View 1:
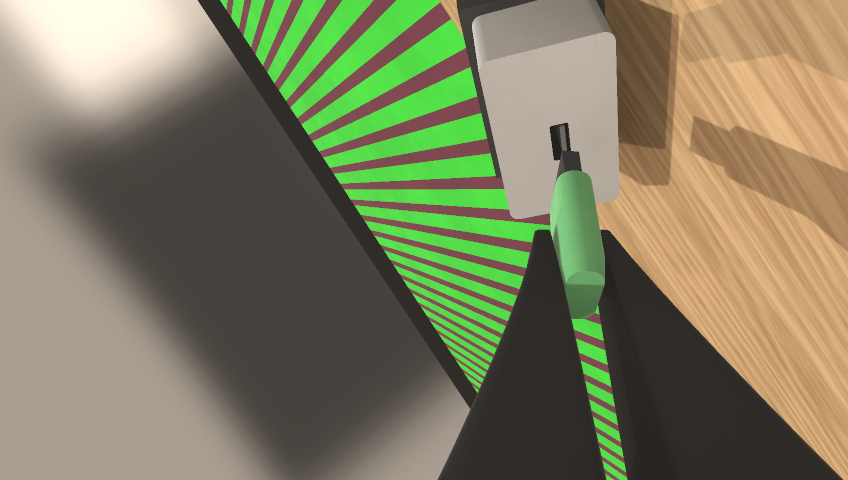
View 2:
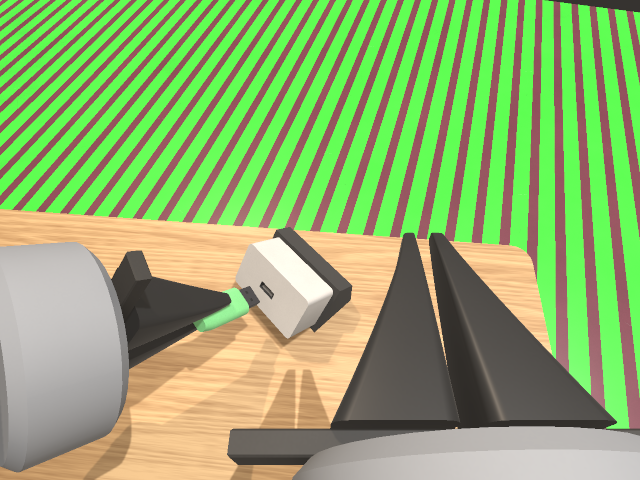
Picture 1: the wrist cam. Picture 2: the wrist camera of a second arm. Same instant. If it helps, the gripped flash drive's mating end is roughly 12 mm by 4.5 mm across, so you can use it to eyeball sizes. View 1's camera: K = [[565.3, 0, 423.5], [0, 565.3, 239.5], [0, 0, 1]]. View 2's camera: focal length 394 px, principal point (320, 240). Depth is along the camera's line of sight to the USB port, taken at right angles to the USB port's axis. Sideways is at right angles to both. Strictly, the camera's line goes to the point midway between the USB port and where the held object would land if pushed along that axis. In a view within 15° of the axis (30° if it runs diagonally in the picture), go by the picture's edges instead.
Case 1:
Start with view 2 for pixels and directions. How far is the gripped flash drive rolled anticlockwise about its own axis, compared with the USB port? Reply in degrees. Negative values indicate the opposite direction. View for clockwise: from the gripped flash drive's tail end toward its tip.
-15
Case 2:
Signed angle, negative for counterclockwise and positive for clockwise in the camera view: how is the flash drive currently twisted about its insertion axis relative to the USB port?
15°
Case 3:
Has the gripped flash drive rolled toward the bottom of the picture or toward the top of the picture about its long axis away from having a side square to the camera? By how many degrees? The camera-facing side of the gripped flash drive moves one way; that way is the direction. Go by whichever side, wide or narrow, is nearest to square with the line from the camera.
Up, 16°
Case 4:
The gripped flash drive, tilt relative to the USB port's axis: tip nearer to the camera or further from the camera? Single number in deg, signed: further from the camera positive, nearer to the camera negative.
8
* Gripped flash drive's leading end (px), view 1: (566, 169)
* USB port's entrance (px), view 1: (560, 142)
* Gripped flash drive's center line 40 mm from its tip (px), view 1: (579, 278)
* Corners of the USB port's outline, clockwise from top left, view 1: (549, 126), (568, 122), (571, 157), (553, 161)
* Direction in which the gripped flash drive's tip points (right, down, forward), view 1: [0.11, -0.68, 0.72]
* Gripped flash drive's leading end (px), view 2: (253, 295)
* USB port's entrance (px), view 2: (266, 290)
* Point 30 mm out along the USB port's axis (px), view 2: (229, 304)
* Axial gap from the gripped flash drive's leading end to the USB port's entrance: 12.3 mm
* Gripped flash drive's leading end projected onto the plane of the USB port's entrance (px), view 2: (267, 290)
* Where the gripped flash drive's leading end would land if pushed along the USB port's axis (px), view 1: (558, 141)
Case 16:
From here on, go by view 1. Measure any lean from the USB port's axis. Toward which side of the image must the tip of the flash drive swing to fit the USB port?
Left
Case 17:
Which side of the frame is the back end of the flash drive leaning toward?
Left
